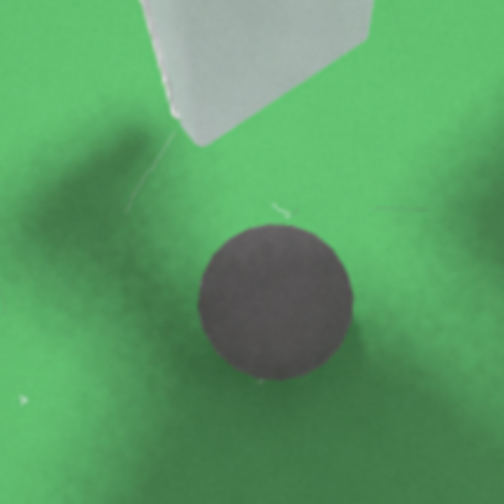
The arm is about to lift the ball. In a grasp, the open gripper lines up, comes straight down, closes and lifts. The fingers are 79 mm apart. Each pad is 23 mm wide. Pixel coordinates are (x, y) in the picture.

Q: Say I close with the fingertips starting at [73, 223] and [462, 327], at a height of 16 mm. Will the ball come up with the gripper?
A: Yes.
